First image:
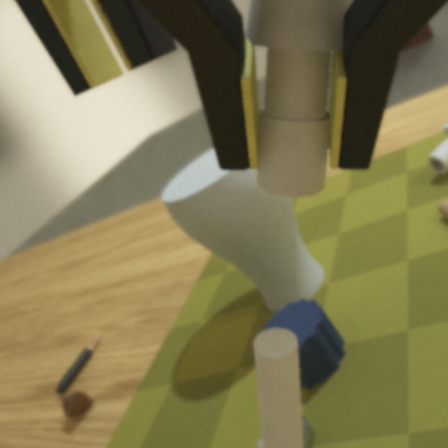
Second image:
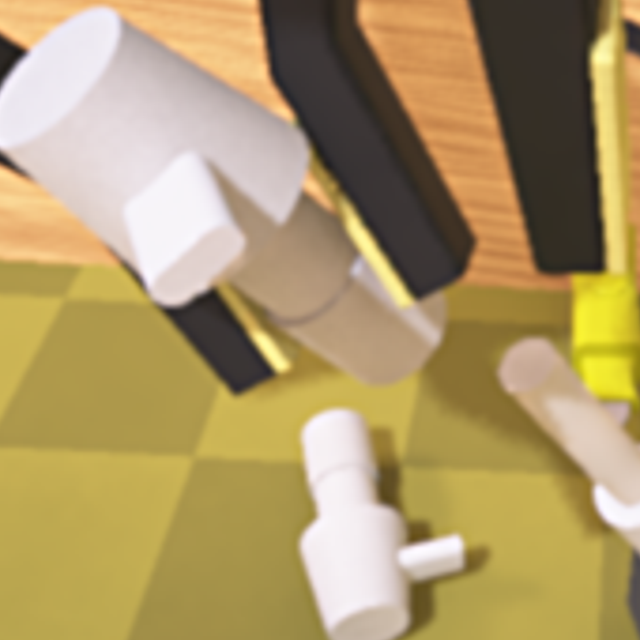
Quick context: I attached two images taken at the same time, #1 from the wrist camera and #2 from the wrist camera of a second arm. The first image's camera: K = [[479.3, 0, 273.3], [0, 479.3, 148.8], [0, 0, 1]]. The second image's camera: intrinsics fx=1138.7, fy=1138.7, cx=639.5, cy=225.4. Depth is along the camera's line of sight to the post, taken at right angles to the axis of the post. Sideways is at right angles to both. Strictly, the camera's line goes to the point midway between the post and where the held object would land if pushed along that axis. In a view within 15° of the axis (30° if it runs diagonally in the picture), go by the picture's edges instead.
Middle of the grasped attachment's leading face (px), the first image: (290, 184)
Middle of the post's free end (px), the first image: (275, 342)
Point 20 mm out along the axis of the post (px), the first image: (269, 258)
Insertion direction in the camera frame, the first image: [0.06, 0.95, 0.30]
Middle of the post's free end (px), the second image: (527, 364)
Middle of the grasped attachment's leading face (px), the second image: (398, 333)
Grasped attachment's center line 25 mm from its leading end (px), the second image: (254, 225)
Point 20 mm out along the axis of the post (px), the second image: (460, 291)
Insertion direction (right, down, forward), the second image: [0.38, 0.58, 0.72]
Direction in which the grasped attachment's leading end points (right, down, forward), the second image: [0.47, 0.53, 0.71]
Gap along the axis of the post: 30.5 mm
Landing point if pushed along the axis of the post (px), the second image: (513, 444)
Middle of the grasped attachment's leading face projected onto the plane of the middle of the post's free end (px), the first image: (297, 306)
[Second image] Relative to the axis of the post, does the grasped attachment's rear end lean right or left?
Left
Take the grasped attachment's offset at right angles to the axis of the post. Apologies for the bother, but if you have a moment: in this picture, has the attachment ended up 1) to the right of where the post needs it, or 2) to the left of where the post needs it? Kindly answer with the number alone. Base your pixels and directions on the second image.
2
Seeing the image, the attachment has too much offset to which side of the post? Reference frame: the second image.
The left
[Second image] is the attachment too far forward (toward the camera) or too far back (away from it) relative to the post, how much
too far forward, 8.9 mm
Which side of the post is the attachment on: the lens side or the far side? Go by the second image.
the lens side
